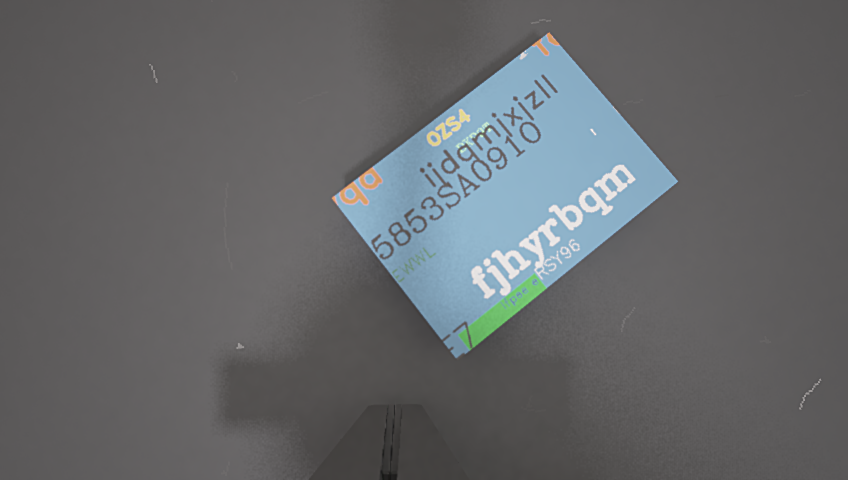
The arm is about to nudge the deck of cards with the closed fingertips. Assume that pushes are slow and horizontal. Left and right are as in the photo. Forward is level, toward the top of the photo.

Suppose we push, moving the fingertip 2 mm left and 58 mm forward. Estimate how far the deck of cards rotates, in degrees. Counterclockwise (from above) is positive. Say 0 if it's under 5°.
-16
